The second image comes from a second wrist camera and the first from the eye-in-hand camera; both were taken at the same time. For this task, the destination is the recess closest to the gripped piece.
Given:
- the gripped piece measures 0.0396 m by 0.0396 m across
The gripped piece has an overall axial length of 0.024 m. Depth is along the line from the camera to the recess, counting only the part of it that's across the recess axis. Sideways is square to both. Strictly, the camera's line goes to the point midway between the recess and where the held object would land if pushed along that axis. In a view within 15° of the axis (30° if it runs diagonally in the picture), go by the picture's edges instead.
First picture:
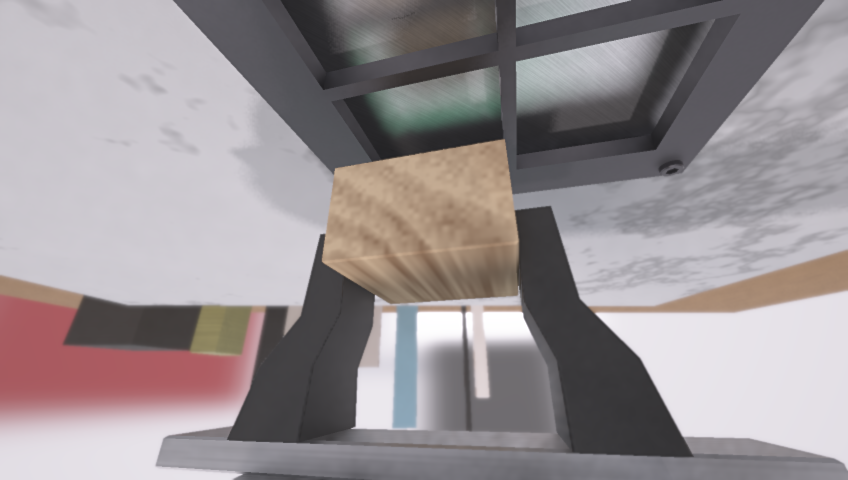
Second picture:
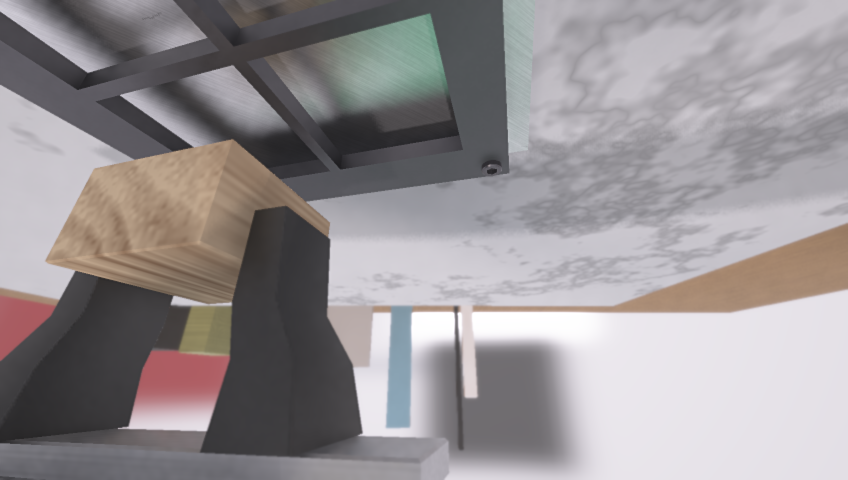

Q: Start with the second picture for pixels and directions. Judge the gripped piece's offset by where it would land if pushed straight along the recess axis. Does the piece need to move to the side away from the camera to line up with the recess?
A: No
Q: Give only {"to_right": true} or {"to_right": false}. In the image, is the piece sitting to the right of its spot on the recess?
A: {"to_right": true}
